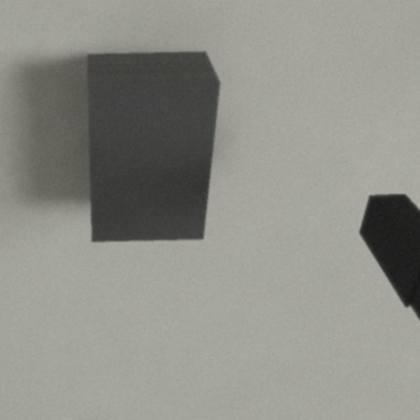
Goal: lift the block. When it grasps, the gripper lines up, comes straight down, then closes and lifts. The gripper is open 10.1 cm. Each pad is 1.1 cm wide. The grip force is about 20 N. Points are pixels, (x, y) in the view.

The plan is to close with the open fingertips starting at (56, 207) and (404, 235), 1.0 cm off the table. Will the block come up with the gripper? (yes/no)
no
